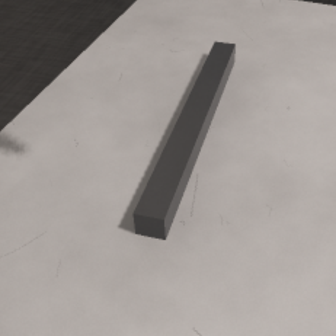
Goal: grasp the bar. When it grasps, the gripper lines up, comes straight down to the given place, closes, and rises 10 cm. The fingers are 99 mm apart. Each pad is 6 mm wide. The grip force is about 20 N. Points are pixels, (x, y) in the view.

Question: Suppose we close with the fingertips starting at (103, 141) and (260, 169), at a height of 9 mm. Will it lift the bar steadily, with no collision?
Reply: Yes
